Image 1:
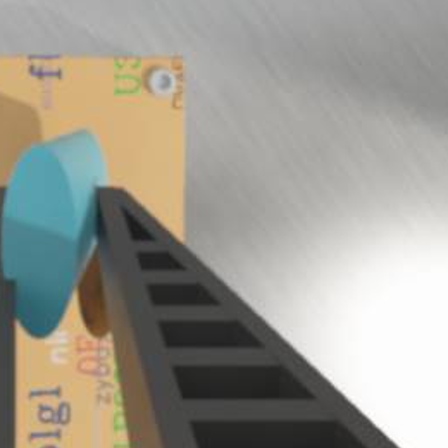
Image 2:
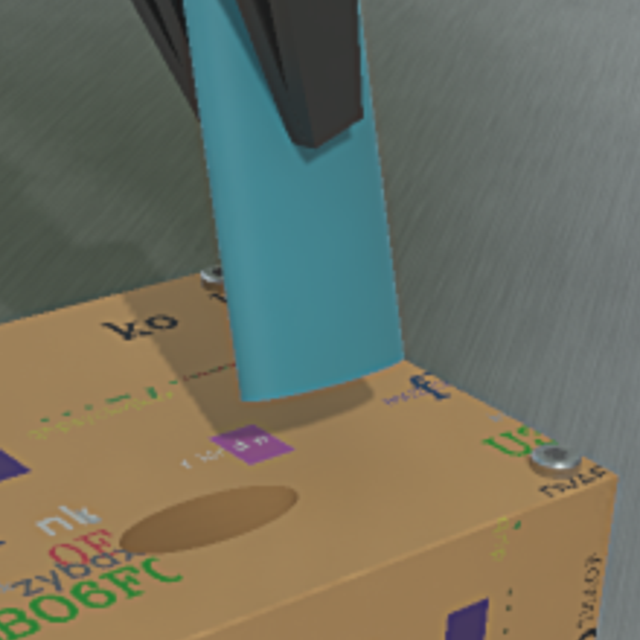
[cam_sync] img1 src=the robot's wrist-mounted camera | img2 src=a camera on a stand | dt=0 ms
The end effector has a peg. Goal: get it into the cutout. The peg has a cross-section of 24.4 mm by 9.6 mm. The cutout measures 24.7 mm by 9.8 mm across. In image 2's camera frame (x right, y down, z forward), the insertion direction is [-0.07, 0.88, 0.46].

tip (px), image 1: (83, 189)
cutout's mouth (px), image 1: (99, 281)
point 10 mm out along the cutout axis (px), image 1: (111, 292)
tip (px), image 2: (324, 378)
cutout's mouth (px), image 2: (211, 518)
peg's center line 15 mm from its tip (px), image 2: (307, 254)
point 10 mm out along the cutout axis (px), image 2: (214, 440)
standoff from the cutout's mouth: 10 mm
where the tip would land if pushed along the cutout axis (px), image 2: (319, 451)
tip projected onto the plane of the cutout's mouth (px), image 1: (72, 183)

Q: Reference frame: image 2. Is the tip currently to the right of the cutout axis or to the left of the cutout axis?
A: right

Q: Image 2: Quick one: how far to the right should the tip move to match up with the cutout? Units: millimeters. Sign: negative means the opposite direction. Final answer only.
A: -12

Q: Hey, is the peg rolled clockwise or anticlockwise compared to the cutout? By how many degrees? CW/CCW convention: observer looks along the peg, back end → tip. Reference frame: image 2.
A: 0°

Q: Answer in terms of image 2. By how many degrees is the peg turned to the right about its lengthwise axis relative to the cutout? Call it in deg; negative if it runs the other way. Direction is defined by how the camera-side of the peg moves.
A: 0

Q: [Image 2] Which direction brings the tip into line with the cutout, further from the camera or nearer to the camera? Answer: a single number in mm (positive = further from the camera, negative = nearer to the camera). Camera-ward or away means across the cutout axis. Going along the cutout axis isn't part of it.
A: -18

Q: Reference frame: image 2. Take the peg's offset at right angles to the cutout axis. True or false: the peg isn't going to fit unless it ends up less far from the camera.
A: True

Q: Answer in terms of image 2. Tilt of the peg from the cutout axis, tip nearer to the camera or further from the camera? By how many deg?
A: nearer, 15°

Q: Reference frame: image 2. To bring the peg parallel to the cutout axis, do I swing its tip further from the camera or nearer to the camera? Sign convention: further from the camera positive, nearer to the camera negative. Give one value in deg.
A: 15

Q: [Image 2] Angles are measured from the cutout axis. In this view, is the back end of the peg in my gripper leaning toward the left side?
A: Yes

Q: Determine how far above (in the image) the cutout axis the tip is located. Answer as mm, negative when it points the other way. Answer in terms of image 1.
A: 21

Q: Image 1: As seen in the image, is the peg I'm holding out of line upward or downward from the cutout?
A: upward

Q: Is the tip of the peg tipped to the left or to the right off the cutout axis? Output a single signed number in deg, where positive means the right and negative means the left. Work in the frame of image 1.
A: 18
